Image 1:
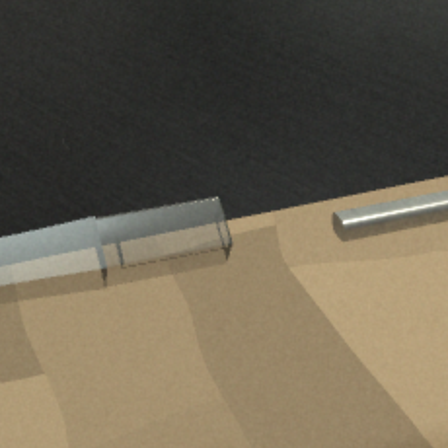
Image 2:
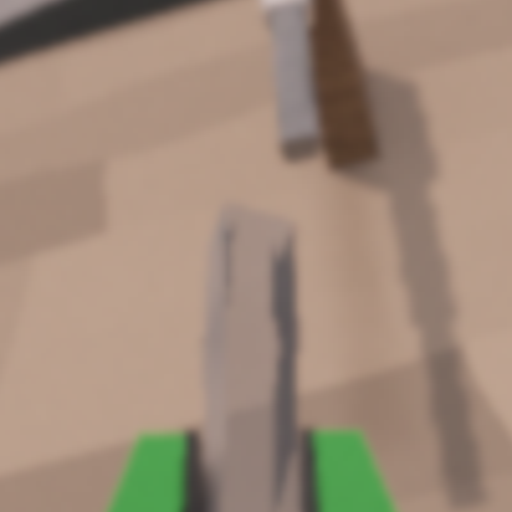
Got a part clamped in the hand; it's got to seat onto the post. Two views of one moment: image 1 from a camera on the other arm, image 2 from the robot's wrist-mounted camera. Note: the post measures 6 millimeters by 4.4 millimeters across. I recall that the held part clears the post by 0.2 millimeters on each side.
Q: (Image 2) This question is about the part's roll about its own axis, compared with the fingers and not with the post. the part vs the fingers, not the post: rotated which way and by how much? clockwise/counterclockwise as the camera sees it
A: clockwise, 20°

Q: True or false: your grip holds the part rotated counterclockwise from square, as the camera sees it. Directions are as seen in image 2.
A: False

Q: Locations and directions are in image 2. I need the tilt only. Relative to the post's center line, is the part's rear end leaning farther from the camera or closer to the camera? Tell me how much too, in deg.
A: 0°

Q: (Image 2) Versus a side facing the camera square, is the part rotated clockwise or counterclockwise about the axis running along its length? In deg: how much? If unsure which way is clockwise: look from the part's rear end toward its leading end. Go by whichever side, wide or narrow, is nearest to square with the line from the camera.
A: Clockwise, 19°

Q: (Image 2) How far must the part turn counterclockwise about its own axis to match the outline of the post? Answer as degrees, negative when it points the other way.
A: +36

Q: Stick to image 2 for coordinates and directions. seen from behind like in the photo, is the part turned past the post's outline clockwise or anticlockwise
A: clockwise

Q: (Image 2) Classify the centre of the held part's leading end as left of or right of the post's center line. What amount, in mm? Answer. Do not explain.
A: Left, 7.9 mm

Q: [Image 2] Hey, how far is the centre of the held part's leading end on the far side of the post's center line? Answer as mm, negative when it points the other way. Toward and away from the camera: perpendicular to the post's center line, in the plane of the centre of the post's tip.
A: +2.7

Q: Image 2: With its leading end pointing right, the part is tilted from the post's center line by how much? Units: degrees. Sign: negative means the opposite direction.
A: +1

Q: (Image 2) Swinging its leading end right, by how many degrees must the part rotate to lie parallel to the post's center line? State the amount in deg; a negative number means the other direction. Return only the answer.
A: -1
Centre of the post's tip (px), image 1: (338, 227)
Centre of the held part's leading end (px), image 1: (223, 230)
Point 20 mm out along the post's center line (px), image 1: (234, 247)
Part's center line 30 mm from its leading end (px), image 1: (60, 260)
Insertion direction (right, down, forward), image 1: [0.94, -0.18, 0.30]
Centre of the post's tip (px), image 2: (300, 149)
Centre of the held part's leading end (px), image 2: (250, 234)
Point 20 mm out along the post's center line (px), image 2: (305, 217)
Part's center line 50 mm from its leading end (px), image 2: (250, 463)
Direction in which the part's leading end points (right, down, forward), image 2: [0.02, -0.67, 0.74]
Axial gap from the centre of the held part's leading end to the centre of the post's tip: 19.6 mm
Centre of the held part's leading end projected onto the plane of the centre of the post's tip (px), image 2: (248, 167)
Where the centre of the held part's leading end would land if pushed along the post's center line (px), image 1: (322, 211)
